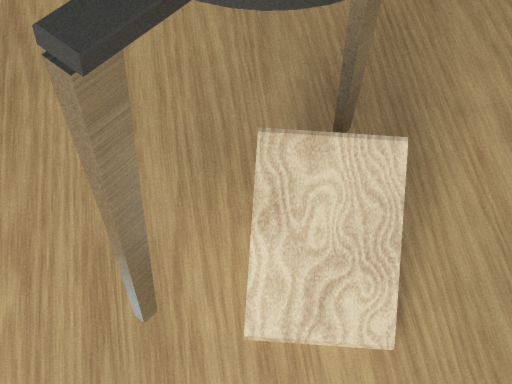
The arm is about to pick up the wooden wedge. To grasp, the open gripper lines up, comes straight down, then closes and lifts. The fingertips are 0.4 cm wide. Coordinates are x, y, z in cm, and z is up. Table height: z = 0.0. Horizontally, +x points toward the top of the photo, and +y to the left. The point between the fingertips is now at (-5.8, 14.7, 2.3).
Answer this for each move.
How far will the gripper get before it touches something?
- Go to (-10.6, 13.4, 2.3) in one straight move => About 1.7 cm
